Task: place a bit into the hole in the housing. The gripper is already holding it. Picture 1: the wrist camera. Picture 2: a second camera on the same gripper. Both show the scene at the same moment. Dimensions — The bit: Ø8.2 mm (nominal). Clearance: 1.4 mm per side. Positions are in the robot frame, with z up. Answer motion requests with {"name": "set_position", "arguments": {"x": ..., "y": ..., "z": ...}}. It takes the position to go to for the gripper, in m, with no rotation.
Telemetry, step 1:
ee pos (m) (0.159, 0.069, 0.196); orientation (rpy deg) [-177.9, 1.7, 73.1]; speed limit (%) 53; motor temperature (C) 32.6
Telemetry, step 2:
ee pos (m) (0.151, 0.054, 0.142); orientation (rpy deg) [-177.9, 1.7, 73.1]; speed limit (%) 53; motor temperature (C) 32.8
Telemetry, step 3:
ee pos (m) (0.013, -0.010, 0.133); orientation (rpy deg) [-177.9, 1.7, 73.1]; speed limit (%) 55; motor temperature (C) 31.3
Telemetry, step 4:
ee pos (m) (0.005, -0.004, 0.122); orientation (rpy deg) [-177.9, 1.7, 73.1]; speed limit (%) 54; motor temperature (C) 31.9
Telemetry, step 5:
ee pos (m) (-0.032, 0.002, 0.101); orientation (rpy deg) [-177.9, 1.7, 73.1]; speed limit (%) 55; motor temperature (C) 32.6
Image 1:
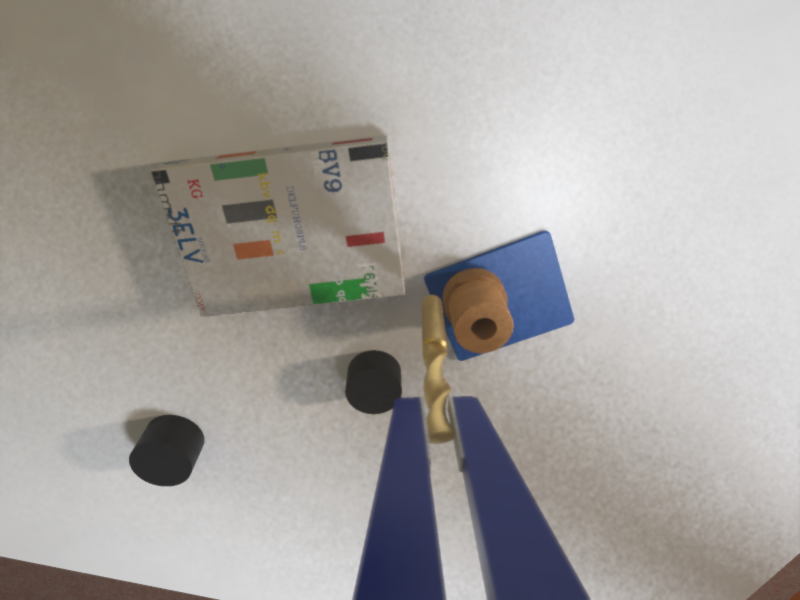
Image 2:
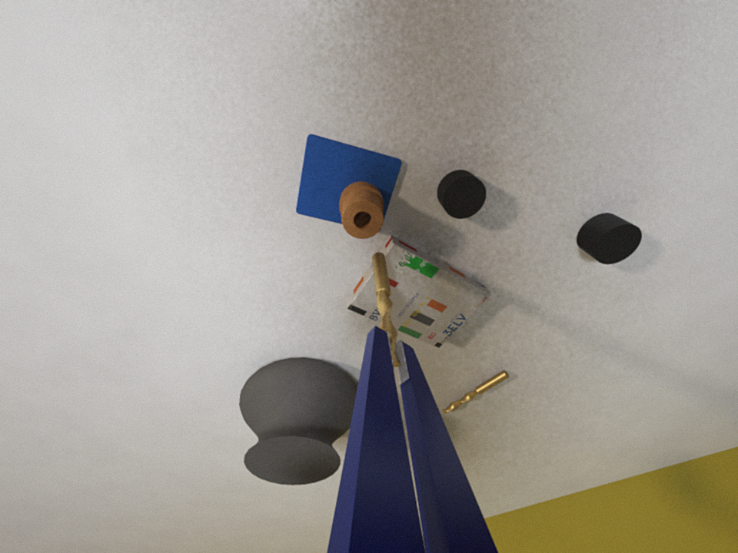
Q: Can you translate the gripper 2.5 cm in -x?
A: {"name": "set_position", "arguments": {"x": -0.057, "y": 0.002, "z": 0.101}}
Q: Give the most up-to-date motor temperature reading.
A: 32.6 C
